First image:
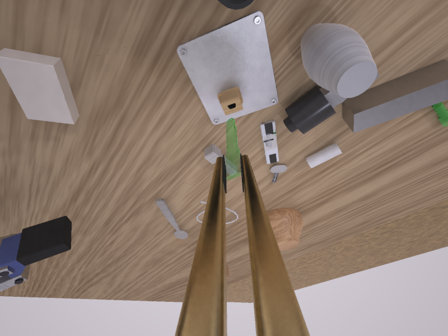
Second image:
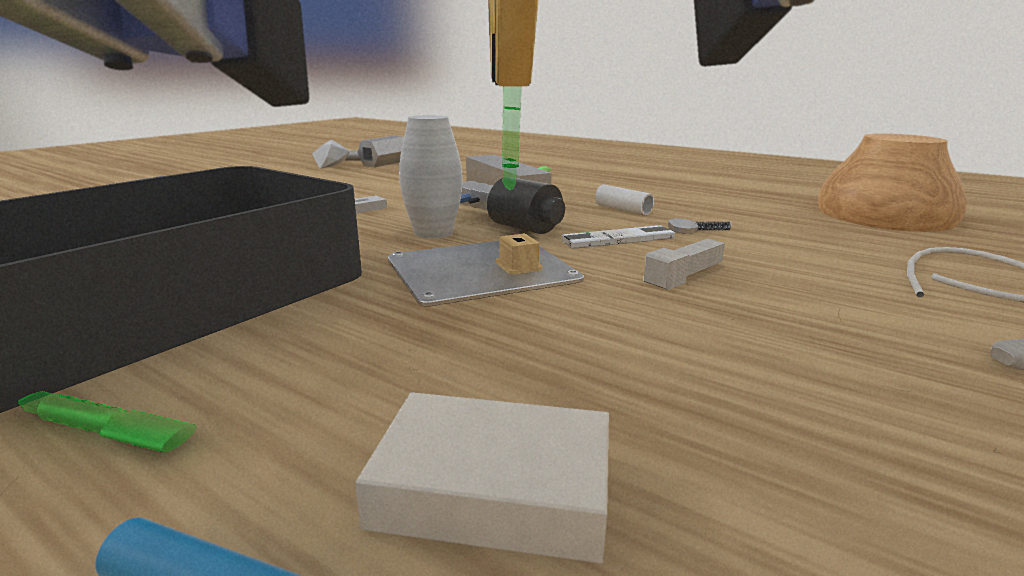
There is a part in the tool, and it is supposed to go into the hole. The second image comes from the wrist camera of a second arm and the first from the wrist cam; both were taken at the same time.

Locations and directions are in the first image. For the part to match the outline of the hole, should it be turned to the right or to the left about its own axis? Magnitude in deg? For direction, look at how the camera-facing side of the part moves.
Can't tell exactly from this view: somewhere between 1° left and 30° right. A closer look or another angle would help.
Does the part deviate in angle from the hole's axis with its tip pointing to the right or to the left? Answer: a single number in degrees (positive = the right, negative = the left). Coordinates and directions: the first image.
+4
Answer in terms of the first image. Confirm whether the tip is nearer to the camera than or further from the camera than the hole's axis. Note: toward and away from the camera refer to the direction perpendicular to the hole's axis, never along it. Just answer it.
Nearer
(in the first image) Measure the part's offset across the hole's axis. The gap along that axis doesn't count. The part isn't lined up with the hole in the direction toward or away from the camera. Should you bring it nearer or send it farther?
Farther
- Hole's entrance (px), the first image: (232, 106)
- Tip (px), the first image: (230, 119)
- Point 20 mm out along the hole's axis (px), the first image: (234, 118)
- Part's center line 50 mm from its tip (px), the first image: (233, 163)
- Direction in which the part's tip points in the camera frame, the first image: [-0.01, -0.76, 0.65]
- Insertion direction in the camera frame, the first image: [-0.09, -0.75, 0.65]
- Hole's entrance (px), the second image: (519, 239)
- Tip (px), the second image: (509, 188)
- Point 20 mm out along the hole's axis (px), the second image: (519, 201)
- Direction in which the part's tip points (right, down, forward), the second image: [-0.02, 0.90, 0.44]
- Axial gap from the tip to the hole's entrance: 28 mm
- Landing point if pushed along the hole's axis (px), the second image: (509, 242)
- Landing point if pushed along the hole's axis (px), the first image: (227, 101)
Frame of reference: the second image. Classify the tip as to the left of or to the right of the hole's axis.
Left
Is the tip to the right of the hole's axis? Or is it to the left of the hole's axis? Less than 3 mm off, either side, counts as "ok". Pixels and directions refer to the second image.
Left
